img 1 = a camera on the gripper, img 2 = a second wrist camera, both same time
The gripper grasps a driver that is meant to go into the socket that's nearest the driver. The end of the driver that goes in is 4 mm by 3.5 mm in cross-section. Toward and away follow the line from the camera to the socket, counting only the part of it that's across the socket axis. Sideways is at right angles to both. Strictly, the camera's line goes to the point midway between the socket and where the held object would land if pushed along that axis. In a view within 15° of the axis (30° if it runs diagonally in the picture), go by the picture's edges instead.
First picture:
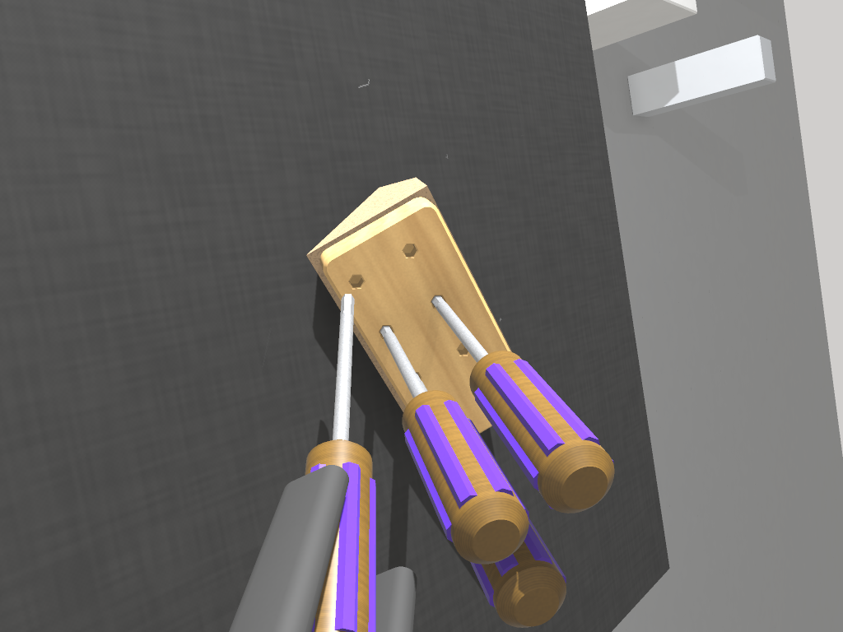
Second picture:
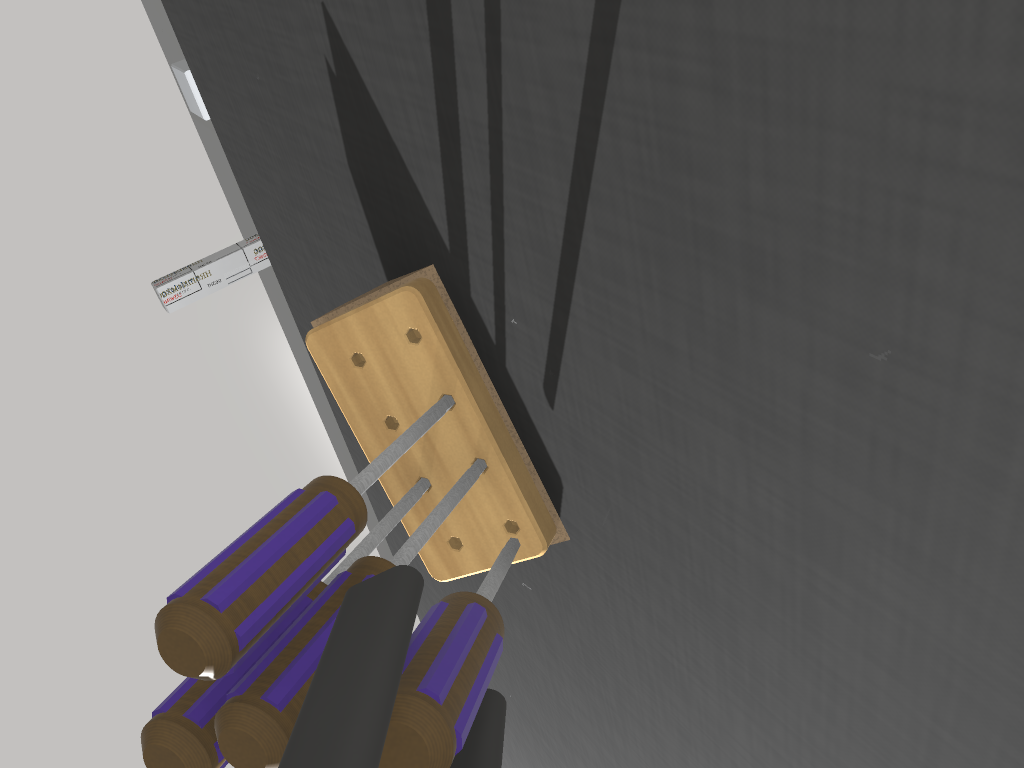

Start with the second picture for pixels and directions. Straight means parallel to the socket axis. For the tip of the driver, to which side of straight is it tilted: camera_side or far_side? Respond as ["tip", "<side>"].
["tip", "far_side"]

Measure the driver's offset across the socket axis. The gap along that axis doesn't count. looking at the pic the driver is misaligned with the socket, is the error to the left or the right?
to the right

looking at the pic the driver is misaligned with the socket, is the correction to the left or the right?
to the left

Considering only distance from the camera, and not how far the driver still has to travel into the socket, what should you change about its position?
Move it farther from the camera

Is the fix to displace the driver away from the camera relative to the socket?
Yes

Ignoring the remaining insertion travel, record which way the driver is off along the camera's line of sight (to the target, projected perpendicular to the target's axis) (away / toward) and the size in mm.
Toward, 3.6 mm
